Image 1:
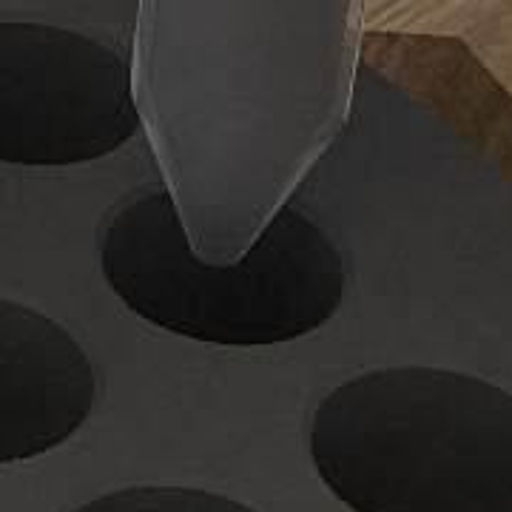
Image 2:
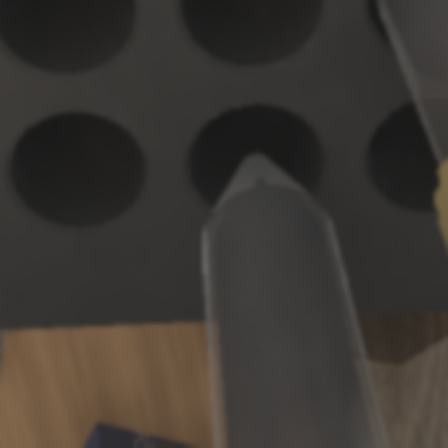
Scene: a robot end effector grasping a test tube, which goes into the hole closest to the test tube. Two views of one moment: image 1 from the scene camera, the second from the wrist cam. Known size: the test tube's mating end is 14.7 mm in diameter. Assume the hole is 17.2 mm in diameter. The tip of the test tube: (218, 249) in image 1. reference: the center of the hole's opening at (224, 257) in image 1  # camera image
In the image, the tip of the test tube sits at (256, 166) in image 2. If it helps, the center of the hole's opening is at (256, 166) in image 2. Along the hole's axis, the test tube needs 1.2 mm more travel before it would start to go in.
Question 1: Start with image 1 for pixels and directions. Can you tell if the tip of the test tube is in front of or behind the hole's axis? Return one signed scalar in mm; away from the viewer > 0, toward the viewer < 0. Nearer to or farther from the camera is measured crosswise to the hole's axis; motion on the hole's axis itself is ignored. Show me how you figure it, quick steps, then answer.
Image 1: tip at (218, 249), hole at (224, 257)
Image 2: tip at (256, 166), hole at (256, 166)
Let g be the gap along the axis, d the offset away from image 1's camera, and s the offset to the right in image 1
s ≈ -0.5 mm
In image 1 it looks 0.5 mm out along the axis: 0.78 g + 0.63 d = 0.5
In image 2 it looks 0.0 mm across the axis (right is positive): 0.64 d - 0.77 s = 0.0
Solving: g = 1.1 mm, d = -0.6 mm
Final answer: -0.6

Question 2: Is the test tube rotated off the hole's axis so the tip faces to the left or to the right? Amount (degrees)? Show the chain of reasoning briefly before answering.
Tip at (218, 249)
10 mm back along its center line: (234, 132)
If it were straight, that would be at (239, 134)
The difference has a component of 5.2 px to the left
At about 14.82 px/mm, that's 5.2 / 14.82 = 0.4 mm
Its tail end leans asin(0.4 / 10) = 2° that way, so its tip points to the right
Final answer: 2° right
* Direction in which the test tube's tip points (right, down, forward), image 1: [-0.06, 0.68, 0.73]
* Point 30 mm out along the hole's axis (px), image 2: (277, 367)
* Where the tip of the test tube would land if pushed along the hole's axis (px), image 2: (255, 160)
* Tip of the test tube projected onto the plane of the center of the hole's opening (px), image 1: (215, 262)
